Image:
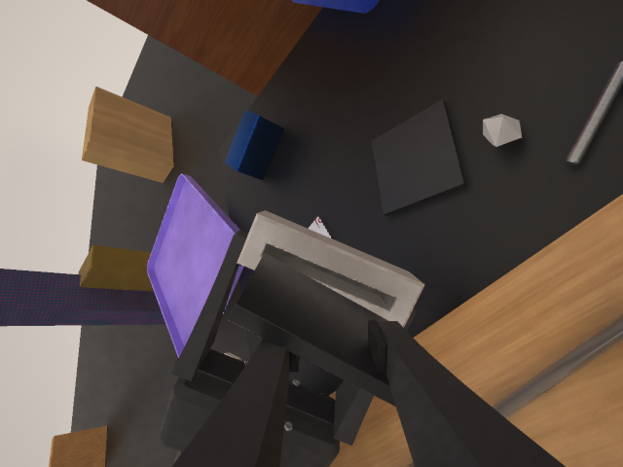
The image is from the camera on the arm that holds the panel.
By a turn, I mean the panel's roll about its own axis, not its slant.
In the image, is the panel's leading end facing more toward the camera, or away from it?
away

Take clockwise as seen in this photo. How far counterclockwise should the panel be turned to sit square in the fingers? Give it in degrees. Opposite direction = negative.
30
